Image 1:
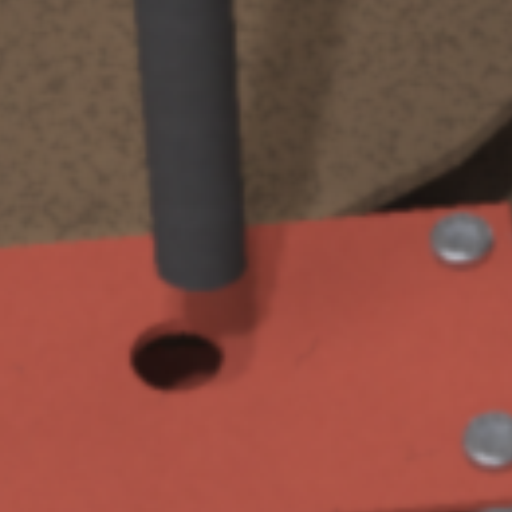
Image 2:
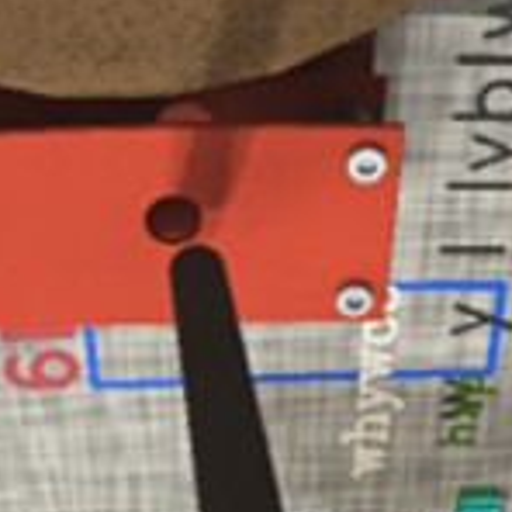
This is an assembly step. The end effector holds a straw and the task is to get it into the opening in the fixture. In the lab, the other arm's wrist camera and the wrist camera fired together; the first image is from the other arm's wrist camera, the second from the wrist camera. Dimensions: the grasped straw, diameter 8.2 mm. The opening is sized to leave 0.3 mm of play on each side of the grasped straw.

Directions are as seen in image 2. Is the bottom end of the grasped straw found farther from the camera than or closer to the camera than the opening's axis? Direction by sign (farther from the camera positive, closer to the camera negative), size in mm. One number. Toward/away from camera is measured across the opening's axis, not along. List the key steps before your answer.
Image 2: tip at [197, 270], opening at [173, 220]
Image 1: tip at [201, 264], opening at [177, 355]
Let g be the gap along the axis, d the offset away from image 2's camera, and s the offset to the right in image 2
s ≈ 3.1 mm
In image 2 it looks 7.3 mm out along the axis: 0.52 g + 0.85 d - 0.01 s = 7.3
In image 1 it looks 7.6 mm out along the axis: 0.65 g - 0.76 d = 7.6
Solving: g = 12.7 mm, d = 0.9 mm
Final answer: 0.9
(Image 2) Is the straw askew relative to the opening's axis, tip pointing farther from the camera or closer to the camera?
farther
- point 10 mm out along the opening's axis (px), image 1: [167, 281]
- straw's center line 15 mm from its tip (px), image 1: [191, 113]
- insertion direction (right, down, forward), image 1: [0.00, 0.49, 0.87]
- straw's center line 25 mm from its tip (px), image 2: [209, 341]
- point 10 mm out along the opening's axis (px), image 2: [174, 256]
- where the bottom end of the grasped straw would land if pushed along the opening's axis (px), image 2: [194, 224]
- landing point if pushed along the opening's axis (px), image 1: [211, 359]
